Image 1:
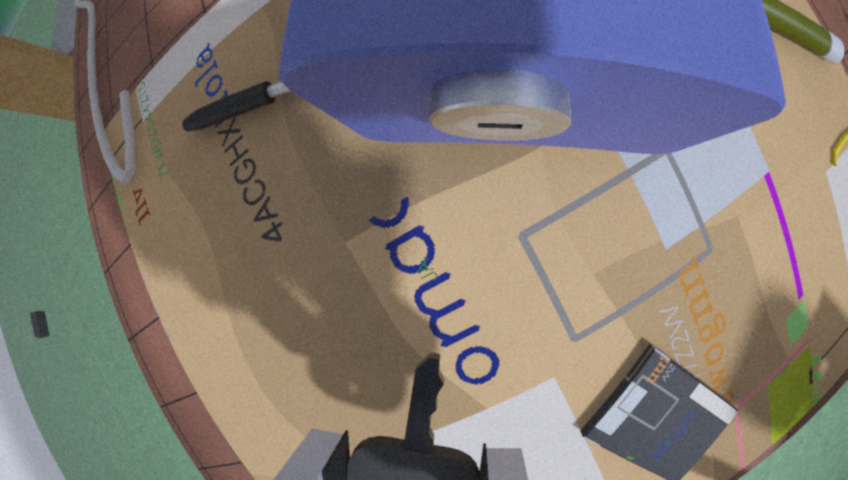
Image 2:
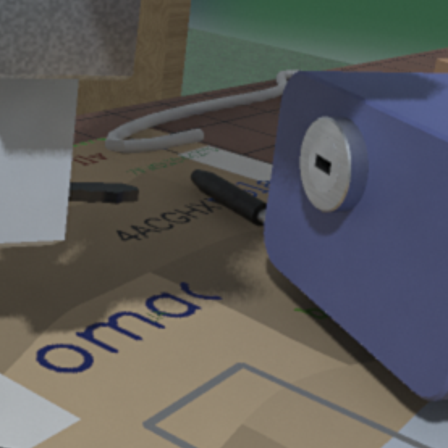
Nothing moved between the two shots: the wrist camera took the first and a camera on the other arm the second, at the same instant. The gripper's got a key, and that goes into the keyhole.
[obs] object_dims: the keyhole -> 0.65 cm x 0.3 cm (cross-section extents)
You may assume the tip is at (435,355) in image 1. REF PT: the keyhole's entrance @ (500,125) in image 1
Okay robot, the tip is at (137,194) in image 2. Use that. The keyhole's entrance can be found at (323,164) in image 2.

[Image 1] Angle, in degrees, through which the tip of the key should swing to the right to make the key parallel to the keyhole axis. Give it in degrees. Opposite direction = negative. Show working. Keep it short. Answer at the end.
Tip at (435,355)
20 mm back along its center line: (419,443)
If it were straight, that would be at (430,444)
The difference has a component of 11.2 px to the left
At about 5.02 px/mm, that's 11.2 / 5.02 = 2.2 mm
Its back end leans asin(2.2 / 20) = 6° that way, so its tip points to the right
So: -6
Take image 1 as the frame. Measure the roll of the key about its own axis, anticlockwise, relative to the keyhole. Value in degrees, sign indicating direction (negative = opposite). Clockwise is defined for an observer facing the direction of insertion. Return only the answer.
-3
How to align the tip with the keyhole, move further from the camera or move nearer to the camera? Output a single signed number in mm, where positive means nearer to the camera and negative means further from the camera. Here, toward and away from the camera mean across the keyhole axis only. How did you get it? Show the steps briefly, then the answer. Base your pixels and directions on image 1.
Image 1: tip at (435,355), keyhole at (500,125)
Image 2: tip at (137,194), keyhole at (323,164)
Let g be the gap along the axis, d the offset away from image 1's camera, and s the offset to the right in image 1
s ≈ -8.9 mm
In image 1 it looks 39.1 mm out along the axis: 0.97 g + 0.26 d + 0.02 s = 39.1
In image 2 it looks 5.5 mm across the axis (down is positive): 0.93 d + 0.37 s = 5.5
Solving: g = 38.0 mm, d = 9.5 mm
So: 9.5
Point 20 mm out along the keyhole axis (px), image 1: (496,264)
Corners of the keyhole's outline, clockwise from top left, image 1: (477,122), (523,124), (521,129), (477,127)
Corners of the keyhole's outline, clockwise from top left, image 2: (316,153), (332,162), (329,176), (314,166)
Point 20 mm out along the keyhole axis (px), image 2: (238,166)
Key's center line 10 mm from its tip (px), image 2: (90,193)
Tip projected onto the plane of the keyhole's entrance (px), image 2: (296,189)
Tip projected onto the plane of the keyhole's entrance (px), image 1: (442,138)
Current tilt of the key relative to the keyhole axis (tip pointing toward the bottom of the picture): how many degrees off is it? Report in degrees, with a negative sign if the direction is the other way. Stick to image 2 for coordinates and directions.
3
